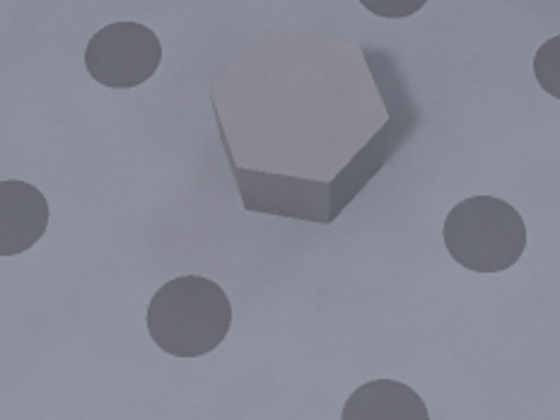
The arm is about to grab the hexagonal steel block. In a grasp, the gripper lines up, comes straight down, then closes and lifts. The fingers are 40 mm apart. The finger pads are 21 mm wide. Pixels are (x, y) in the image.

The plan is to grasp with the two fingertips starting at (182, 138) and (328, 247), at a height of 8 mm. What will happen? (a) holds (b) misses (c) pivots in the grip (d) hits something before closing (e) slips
a
